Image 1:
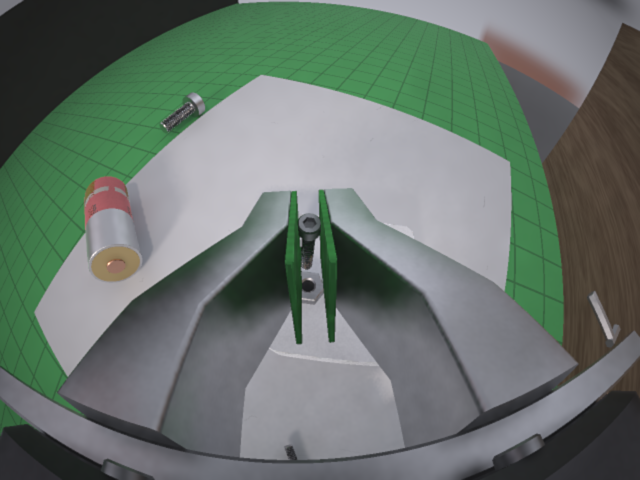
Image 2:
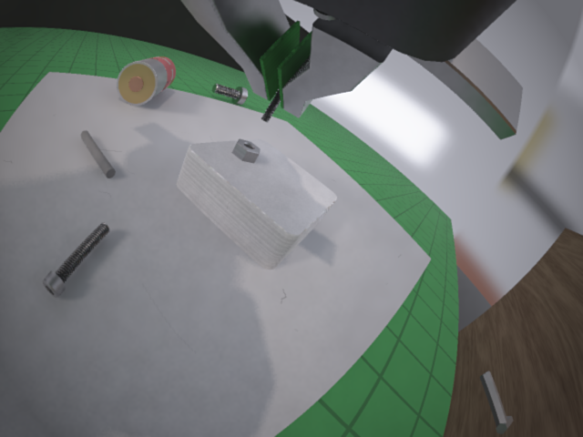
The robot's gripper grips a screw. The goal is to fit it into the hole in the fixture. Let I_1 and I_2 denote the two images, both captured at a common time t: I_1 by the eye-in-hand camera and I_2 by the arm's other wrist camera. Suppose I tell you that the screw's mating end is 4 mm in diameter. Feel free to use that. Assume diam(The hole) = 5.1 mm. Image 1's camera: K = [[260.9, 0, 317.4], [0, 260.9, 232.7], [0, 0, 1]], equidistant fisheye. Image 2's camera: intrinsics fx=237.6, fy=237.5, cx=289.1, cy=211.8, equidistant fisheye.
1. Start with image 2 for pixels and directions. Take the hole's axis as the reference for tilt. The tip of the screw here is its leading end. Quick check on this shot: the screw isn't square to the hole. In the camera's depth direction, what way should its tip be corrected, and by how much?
Toward the camera, 3°
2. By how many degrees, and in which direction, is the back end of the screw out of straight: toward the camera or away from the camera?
3°, toward the camera
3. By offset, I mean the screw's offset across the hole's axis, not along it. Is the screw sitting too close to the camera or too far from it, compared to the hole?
Too far
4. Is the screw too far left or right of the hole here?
right
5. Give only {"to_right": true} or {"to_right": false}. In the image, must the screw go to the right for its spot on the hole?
{"to_right": false}
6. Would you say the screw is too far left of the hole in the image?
No
